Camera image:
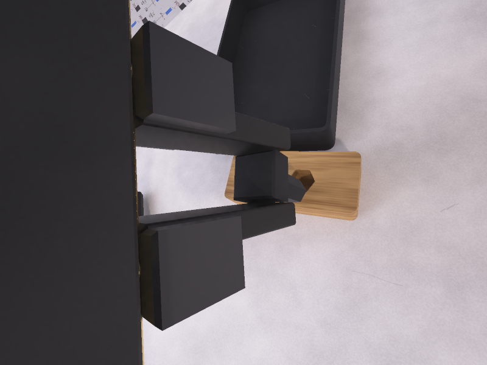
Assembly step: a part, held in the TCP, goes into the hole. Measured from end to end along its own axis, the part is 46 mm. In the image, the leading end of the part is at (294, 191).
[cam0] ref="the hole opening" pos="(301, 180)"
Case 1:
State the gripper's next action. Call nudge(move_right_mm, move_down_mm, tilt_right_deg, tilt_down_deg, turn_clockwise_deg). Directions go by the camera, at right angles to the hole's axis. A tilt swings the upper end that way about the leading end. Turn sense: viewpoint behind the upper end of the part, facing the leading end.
nudge(2.6, -9.8, 9, -7, 7)
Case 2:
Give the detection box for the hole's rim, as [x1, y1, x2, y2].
[288, 169, 314, 191]
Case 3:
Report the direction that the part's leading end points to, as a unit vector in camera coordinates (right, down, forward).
[0.57, 0.19, 0.80]
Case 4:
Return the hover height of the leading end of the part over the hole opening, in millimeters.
9.1 mm
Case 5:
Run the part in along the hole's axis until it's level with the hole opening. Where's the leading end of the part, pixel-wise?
(298, 195)
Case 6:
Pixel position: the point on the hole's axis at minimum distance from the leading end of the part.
(297, 174)
